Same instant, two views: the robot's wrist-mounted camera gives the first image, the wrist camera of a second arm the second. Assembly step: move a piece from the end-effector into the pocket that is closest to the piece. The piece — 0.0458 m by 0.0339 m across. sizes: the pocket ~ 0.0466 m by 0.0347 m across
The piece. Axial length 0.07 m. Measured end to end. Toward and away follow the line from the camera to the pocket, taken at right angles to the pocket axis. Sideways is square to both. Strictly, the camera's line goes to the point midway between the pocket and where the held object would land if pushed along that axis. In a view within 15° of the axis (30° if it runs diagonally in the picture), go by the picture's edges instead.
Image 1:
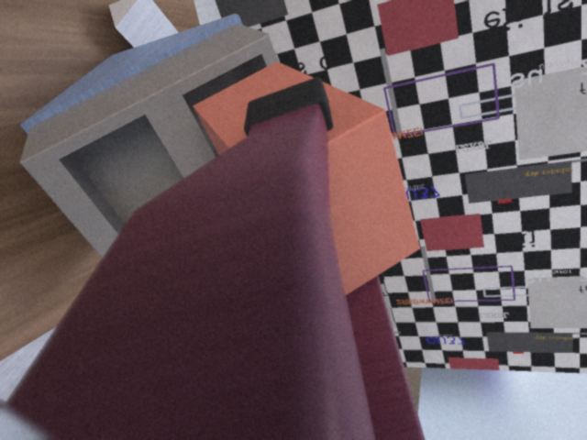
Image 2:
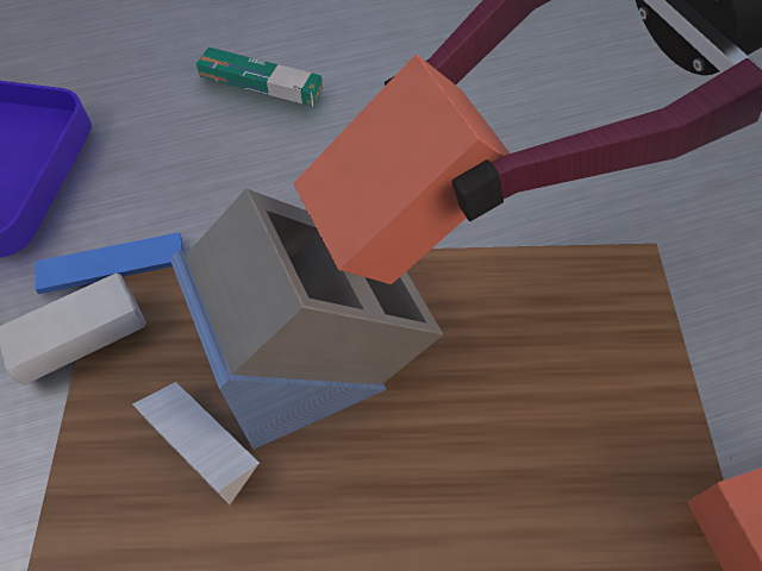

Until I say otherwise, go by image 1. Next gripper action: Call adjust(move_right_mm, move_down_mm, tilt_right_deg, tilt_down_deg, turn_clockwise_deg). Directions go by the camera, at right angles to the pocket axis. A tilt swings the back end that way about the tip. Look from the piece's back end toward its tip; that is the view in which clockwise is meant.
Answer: adjust(0.1, 0.2, 0, 0, 0)
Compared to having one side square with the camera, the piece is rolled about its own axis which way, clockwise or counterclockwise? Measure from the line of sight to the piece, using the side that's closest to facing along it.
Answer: Clockwise
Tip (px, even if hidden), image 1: (260, 138)
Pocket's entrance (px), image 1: (247, 126)
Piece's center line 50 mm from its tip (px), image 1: (317, 189)
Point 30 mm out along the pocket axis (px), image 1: (272, 150)
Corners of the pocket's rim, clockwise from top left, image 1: (182, 95), (261, 53), (301, 152), (233, 191)
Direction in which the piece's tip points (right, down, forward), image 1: [-0.39, -0.45, 0.80]
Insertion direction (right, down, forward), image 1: [-0.39, -0.45, 0.80]
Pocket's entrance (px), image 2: (315, 260)
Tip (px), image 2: (342, 235)
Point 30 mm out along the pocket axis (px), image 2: (364, 212)
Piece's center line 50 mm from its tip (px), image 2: (430, 149)
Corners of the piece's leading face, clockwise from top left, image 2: (293, 185), (345, 205), (389, 284), (338, 269)
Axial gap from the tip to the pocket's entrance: 17 mm
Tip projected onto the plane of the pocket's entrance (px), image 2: (315, 260)
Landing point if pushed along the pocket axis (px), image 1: (246, 126)
